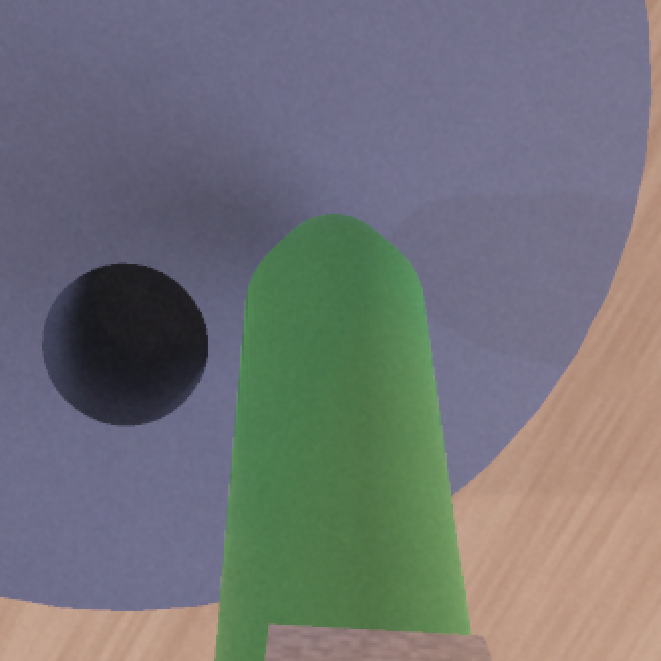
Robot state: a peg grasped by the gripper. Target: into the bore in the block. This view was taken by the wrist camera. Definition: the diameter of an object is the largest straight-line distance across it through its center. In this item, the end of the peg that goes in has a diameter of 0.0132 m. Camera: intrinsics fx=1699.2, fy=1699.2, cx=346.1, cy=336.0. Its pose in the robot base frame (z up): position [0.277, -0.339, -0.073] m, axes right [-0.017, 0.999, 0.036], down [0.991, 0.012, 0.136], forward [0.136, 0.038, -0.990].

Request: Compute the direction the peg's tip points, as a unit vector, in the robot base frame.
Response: [-0.31, 0.01, -0.95]
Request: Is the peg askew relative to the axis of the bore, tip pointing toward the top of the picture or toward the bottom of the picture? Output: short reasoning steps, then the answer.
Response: Tip at (333, 266)
30 mm back along its center line: (338, 461)
If it were straight, that would be at (348, 314)
The difference has a component of 151.7 px toward the bottom of the picture
At about 16.29 px/mm, that's 151.7 / 16.29 = 9.3 mm
Its tail end leans asin(9.3 / 30) = 18° that way, so its tip points toward the top of the picture
Final answer: up
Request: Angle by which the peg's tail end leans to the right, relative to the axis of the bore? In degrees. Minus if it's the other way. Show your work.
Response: Tip at (333, 266)
30 mm back along its center line: (338, 461)
If it were straight, that would be at (348, 314)
The difference has a component of 8.3 px to the left
At about 16.5 px/mm, that's 8.3 / 16.5 = 0.5 mm
Its tail end leans asin(0.5 / 30) = 1° that way, so its tip points to the right
Final answer: -1
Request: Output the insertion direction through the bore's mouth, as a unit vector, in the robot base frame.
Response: [0.00, 0.00, -1.00]
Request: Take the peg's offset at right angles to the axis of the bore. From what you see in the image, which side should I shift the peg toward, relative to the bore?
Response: The left
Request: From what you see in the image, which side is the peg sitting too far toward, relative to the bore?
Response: The right
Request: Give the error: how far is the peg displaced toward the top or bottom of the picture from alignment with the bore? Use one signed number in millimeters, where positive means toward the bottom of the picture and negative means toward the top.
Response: -7.2 mm
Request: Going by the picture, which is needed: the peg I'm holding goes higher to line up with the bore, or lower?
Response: lower
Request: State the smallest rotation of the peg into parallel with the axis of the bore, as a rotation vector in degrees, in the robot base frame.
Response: [-1, -18, 0]
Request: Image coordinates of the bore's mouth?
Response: (125, 345)
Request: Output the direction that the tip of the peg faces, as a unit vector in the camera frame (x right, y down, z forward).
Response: [-0.02, -0.44, 0.90]
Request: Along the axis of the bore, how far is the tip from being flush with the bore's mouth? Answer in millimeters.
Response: Can't tell exactly from nearly end-on: about 0 to 10 mm. A look from the side would help.
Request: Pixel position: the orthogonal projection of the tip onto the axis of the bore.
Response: (116, 359)
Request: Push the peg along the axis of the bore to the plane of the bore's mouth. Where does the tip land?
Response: (331, 257)
